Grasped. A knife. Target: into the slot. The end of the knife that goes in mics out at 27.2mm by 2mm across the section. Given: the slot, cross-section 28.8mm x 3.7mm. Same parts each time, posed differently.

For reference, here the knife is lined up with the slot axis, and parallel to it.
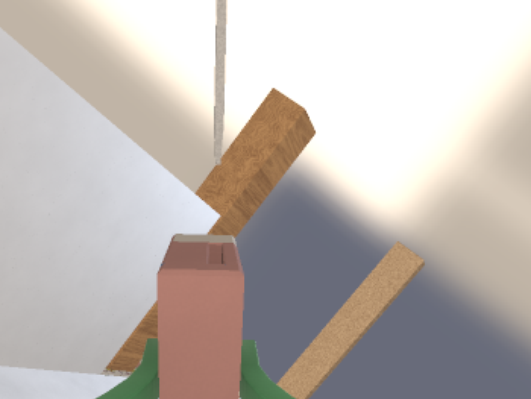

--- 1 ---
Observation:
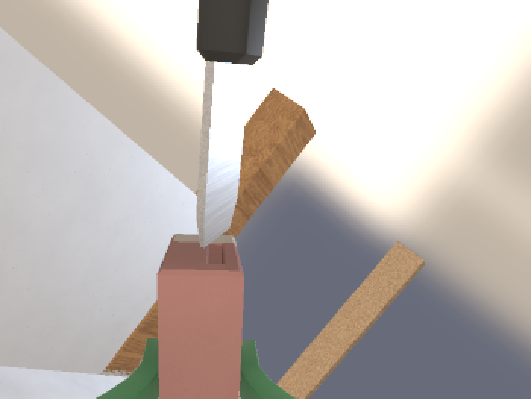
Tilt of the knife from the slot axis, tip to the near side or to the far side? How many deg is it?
far side, 7 degrees
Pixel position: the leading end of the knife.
(216, 236)
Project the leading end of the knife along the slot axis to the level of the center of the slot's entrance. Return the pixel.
(215, 251)

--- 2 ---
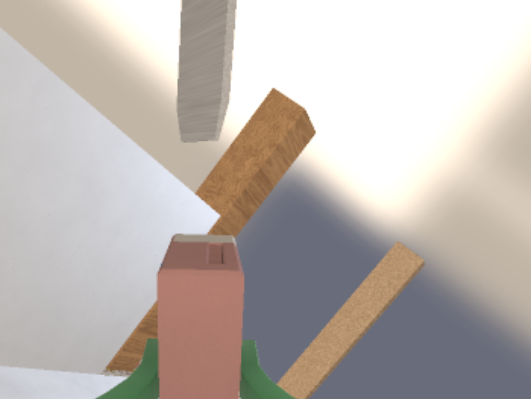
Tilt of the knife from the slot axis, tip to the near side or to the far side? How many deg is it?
near side, 4 degrees
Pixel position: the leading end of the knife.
(198, 140)
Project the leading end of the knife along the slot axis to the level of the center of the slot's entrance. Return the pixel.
(197, 250)

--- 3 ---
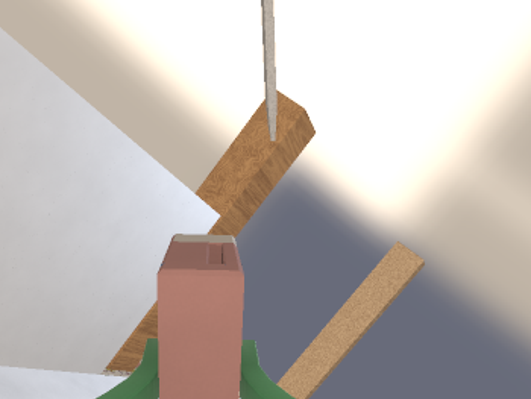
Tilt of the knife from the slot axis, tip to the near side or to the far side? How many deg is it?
far side, 9 degrees
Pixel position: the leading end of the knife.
(271, 134)
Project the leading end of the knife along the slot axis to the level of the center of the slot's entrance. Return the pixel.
(265, 246)
